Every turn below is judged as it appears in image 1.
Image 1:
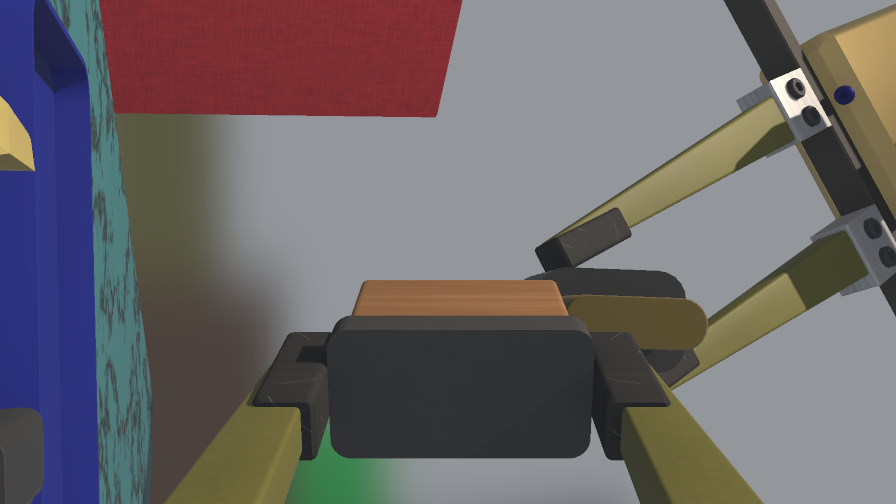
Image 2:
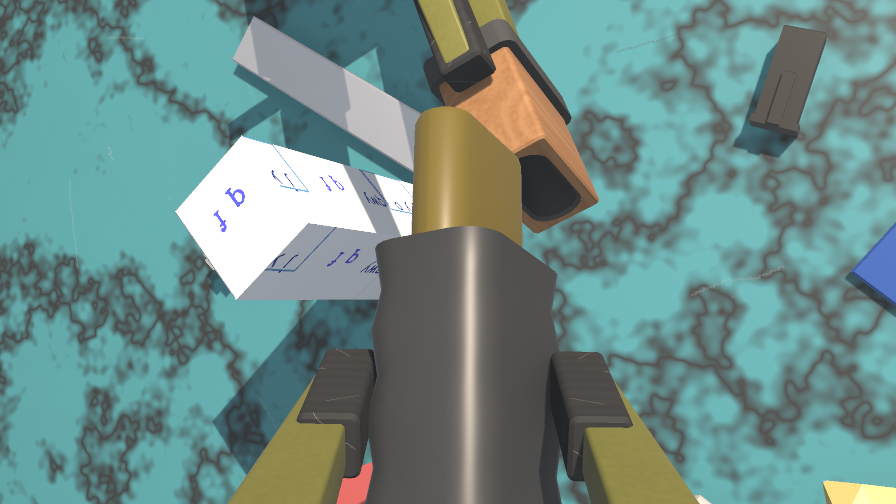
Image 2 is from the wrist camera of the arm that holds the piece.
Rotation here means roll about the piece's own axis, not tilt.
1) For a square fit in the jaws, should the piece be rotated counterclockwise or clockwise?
counterclockwise
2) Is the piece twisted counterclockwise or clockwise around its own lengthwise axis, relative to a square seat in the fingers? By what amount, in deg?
29 degrees clockwise
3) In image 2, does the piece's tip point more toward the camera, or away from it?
away
